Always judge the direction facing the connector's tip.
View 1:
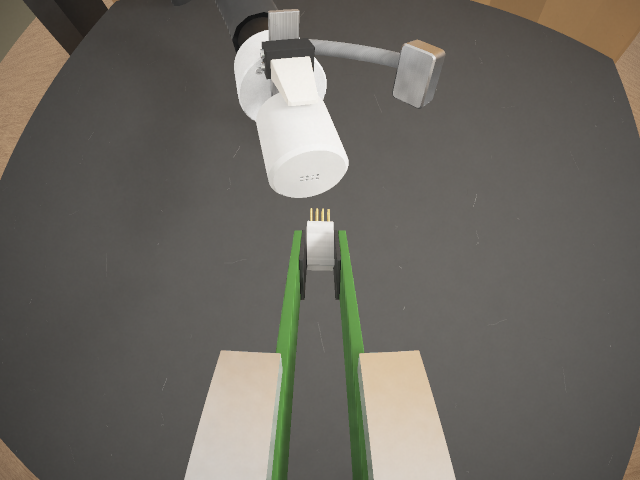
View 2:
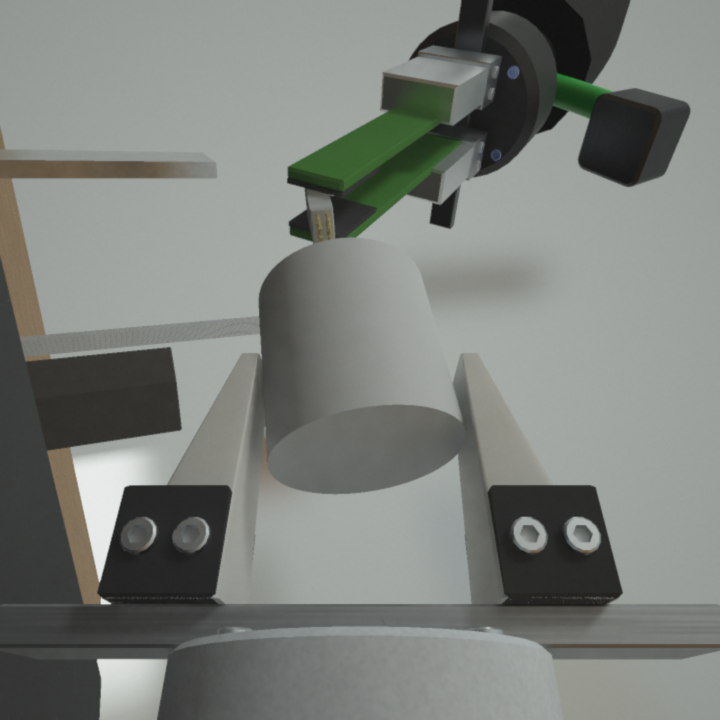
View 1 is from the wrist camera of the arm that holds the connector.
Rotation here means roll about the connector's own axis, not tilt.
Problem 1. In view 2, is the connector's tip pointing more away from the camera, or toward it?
Toward
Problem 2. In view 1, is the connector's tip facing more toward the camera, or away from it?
Away
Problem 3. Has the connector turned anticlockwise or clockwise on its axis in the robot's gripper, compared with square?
Anticlockwise
